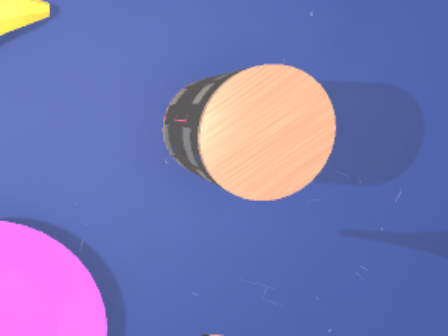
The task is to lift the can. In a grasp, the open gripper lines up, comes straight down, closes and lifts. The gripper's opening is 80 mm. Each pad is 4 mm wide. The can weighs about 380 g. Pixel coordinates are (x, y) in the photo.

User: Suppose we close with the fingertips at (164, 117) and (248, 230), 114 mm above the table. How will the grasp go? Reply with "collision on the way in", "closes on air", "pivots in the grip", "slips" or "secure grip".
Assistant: closes on air
